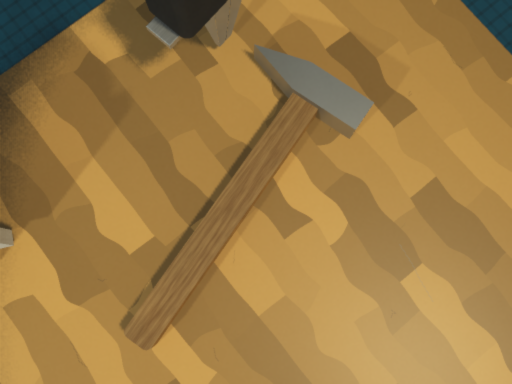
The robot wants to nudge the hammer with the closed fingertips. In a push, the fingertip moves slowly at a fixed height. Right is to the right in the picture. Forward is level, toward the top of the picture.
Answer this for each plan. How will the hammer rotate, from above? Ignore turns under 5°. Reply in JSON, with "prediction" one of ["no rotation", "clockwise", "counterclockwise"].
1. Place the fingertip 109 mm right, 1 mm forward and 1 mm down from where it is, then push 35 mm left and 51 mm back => {"prediction": "no rotation"}
